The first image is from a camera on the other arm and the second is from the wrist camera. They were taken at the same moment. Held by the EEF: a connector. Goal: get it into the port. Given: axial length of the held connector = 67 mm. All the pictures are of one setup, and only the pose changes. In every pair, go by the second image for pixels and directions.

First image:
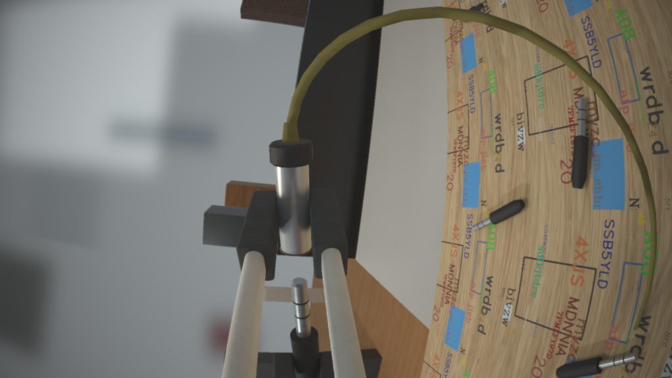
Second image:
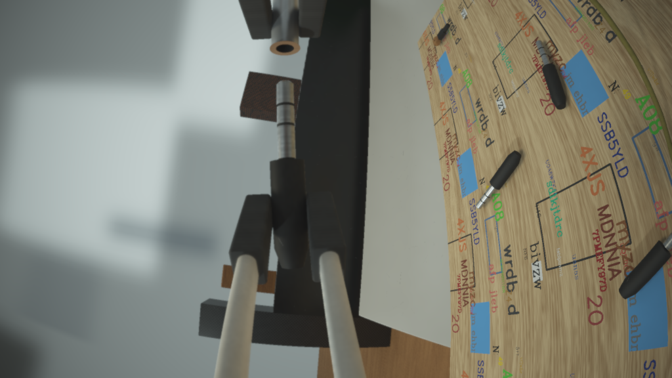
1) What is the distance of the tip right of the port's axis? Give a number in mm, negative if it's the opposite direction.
0.1
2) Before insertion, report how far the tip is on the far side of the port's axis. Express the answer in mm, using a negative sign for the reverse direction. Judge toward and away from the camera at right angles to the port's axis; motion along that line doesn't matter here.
-0.1
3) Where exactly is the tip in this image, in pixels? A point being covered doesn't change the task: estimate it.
(285, 82)

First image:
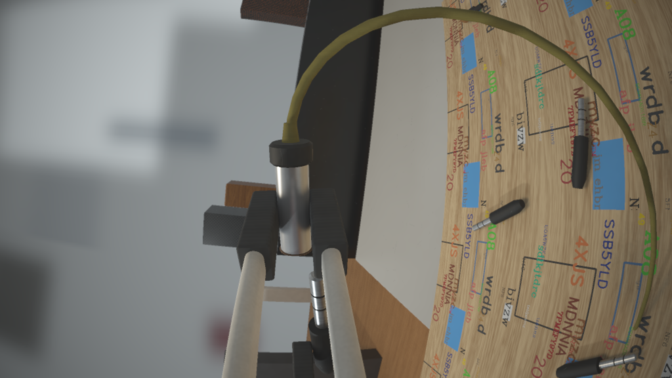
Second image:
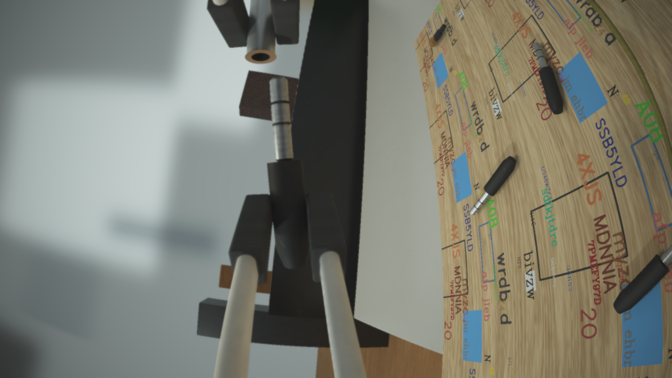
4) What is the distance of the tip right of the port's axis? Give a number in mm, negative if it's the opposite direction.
6.7
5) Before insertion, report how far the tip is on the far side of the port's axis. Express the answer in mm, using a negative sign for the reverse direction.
-3.1
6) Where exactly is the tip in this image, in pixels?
(278, 78)

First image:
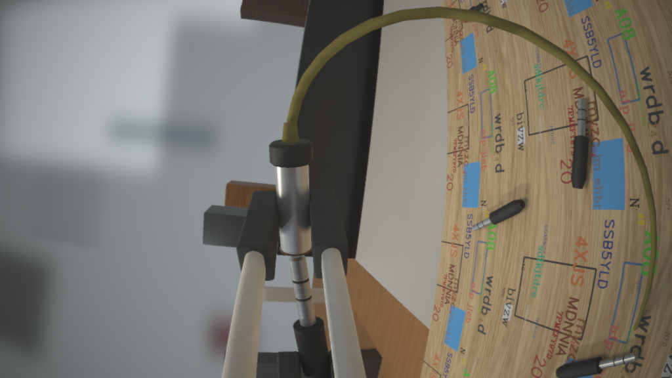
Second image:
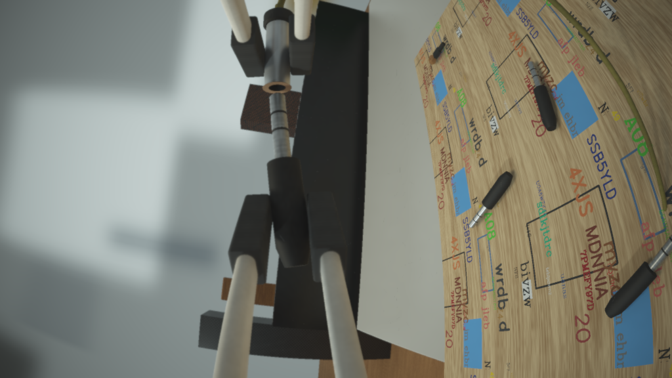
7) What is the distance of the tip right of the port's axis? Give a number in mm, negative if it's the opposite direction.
0.0
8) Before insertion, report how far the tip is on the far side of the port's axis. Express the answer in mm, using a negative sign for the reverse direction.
0.0
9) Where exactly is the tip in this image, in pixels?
(277, 95)
